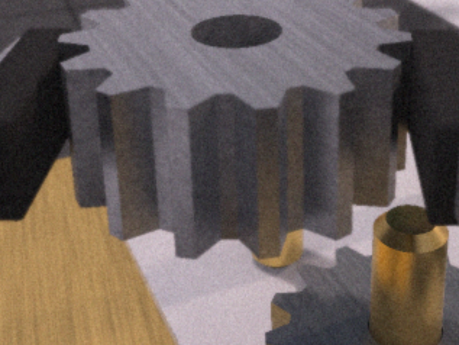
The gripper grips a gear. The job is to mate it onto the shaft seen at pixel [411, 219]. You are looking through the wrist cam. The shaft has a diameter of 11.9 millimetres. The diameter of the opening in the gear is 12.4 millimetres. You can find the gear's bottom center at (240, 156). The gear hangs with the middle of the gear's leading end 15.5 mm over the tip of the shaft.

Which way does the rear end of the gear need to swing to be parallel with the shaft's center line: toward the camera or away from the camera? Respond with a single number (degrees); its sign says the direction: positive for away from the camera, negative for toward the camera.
0
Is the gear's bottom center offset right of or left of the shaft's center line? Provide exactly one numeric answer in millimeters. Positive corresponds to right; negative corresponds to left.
-26
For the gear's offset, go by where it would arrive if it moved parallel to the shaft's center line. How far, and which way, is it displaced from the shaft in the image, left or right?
26 mm left
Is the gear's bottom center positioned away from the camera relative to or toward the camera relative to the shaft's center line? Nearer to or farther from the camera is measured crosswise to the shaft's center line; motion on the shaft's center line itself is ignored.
Toward
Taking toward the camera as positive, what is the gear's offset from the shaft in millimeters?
9 mm
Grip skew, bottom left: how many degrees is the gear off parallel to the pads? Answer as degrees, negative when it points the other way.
0
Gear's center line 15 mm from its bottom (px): (237, 59)
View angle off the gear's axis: 60°
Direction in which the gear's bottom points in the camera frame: [0.01, 0.94, 0.33]
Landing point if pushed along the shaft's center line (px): (242, 248)
